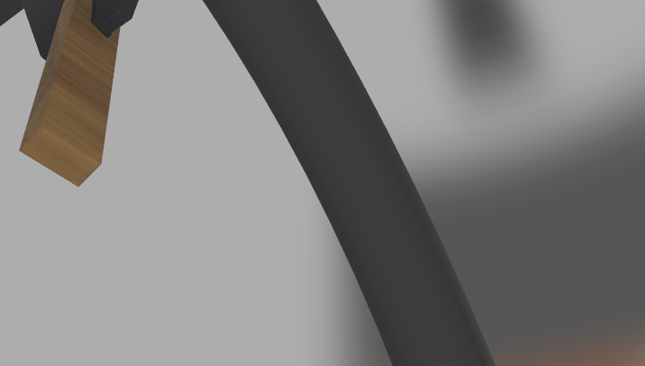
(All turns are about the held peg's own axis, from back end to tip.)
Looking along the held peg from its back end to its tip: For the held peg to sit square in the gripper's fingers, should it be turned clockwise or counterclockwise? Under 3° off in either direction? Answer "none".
Counterclockwise

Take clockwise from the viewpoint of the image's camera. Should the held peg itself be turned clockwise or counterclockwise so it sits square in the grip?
Clockwise

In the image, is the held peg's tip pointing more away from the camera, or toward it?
Toward
